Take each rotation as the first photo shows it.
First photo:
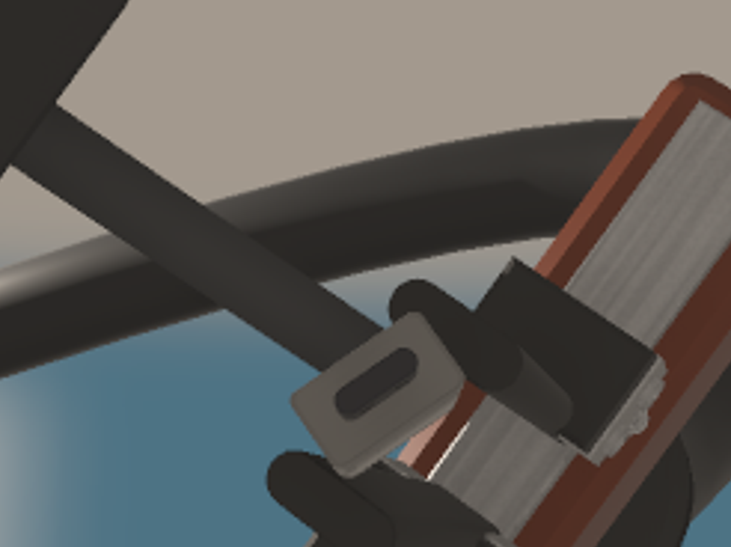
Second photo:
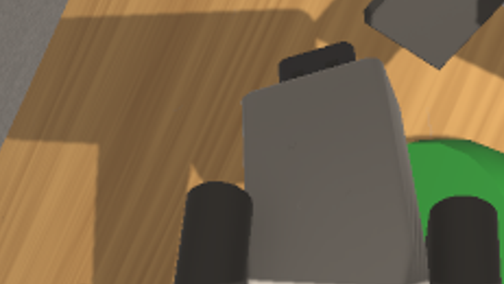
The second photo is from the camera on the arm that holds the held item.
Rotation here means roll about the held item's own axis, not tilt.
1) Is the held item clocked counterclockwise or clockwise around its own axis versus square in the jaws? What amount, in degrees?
19 degrees clockwise
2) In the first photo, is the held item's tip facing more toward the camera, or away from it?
toward
